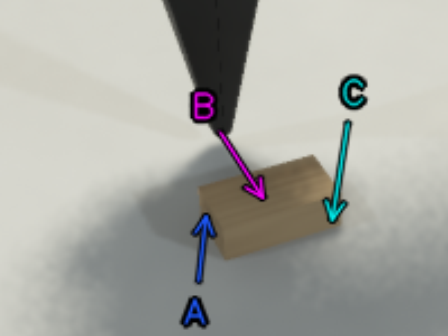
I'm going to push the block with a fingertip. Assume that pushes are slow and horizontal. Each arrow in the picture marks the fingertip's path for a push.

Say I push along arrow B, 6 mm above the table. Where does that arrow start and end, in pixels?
From (220, 132) to (262, 197)

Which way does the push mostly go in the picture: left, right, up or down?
down

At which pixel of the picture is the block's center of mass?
(270, 206)

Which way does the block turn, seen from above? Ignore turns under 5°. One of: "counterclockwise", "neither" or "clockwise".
neither
